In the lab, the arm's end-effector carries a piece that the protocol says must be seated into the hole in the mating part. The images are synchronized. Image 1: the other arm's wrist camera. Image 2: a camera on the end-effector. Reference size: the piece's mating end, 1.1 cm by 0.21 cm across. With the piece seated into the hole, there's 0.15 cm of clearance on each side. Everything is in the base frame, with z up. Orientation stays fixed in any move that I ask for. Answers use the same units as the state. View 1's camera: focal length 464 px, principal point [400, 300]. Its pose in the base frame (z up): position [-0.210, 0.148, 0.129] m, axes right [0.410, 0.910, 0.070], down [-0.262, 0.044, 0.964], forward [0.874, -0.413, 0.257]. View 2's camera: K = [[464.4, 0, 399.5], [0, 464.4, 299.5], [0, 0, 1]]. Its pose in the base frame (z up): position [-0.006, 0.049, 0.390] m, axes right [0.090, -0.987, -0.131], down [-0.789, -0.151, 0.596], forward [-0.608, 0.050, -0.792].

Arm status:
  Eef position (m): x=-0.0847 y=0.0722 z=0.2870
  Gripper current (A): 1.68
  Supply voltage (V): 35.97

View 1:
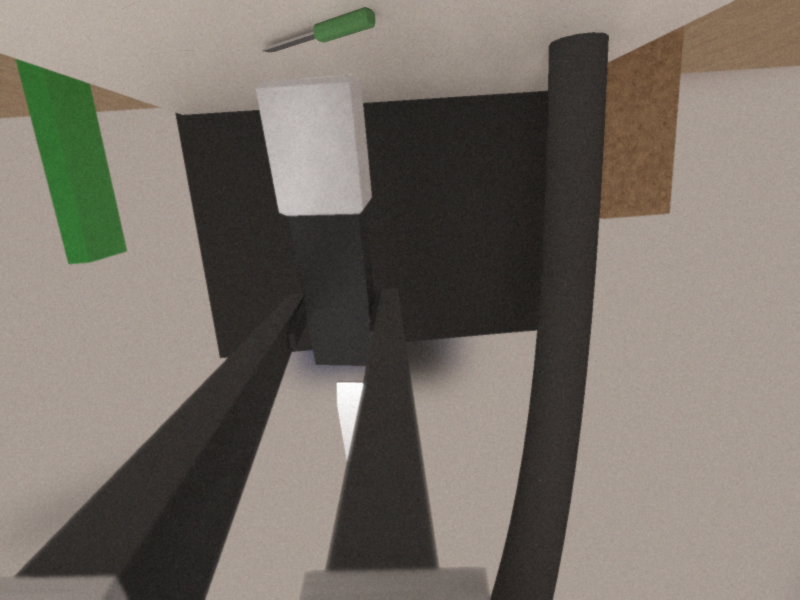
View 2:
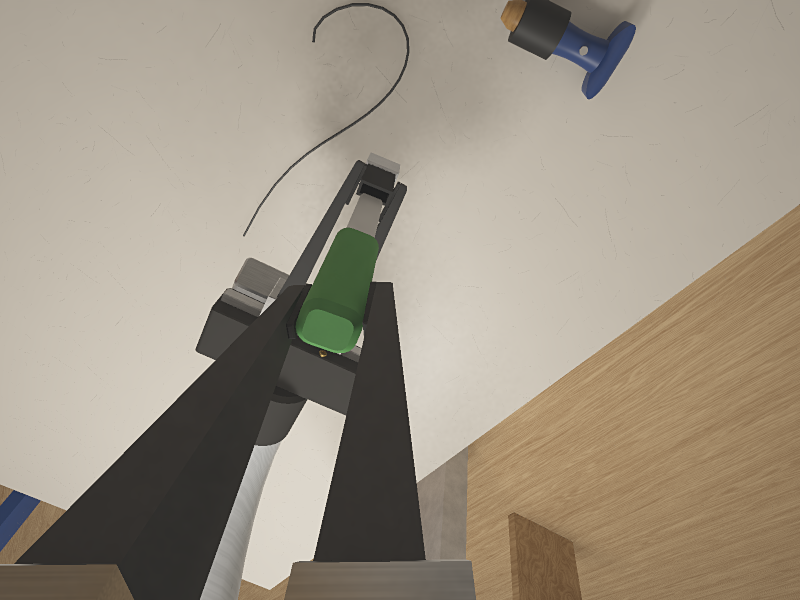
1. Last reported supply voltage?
35.97 V
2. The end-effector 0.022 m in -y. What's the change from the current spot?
x=0.0000 y=-0.0220 z=0.0000
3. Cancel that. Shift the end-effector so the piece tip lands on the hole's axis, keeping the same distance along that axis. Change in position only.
x=0.0000 y=-0.0004 z=0.0000
